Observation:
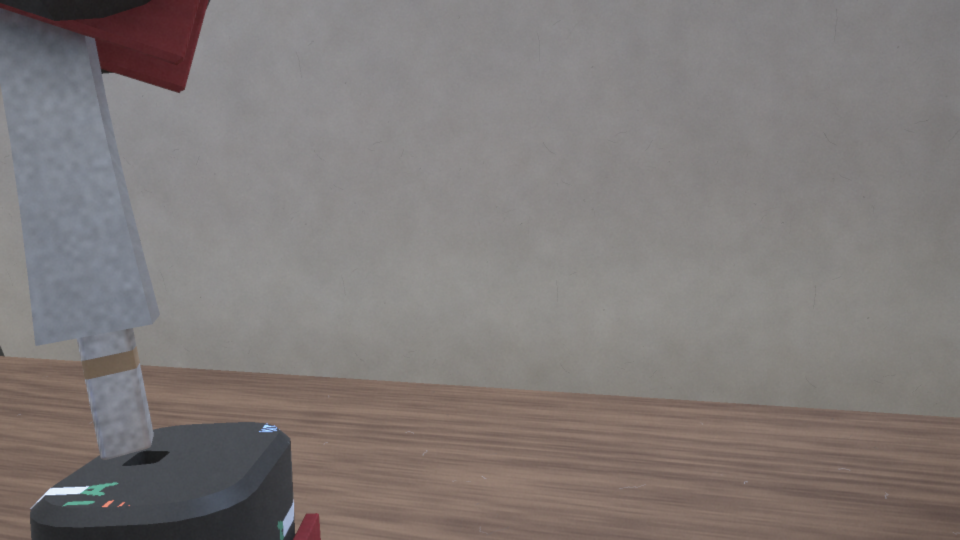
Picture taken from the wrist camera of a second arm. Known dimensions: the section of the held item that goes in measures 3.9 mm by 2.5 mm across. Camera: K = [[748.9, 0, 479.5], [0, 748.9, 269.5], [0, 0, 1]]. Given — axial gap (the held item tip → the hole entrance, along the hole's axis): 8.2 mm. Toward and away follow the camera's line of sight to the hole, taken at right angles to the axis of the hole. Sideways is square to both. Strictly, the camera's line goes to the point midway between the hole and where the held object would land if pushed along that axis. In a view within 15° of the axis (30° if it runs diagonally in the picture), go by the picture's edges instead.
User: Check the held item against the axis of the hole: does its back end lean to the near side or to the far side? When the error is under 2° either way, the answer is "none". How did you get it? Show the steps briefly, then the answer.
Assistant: If it were straight, the held item would be seen about 75° from end-on
It's seen about 79° from end-on
Its back end leans 79 - 75 = 4° to the far side, so its leading end points to the near side
So: far side

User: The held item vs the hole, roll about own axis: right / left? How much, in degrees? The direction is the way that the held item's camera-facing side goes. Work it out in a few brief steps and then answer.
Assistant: Across its leading end, its midline runs from [104, 453] to [153, 441]
Matched to the hole, that would run from [106, 451] to [151, 443]
So it's rolled about 19° right
So: 19° right

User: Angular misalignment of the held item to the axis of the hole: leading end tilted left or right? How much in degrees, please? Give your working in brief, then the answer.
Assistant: Leading end at [129, 447]
20 mm back along its center line: [57, 84]
If it were straight, that would be at [105, 79]
The difference has a component of 50.1 px left
At about 21.14 px/mm, that's 50.1 / 21.14 = 2.4 mm
Its back end leans asin(2.4 / 20) = 7° that way, so its leading end points right
So: 7° right

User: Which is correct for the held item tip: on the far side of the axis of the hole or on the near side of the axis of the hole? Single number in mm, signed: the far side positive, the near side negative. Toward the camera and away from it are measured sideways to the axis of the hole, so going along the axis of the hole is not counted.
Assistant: -27.0

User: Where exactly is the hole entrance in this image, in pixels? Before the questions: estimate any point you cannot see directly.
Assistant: [147, 457]

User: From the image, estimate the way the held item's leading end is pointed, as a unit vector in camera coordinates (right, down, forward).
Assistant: [0.16, 0.98, 0.06]
